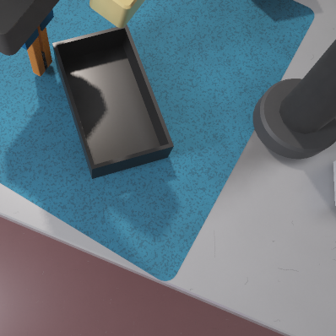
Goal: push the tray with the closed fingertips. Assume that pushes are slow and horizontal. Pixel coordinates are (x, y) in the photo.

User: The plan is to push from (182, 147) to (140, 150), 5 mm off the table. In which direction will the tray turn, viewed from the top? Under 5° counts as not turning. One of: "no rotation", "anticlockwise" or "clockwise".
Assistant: clockwise
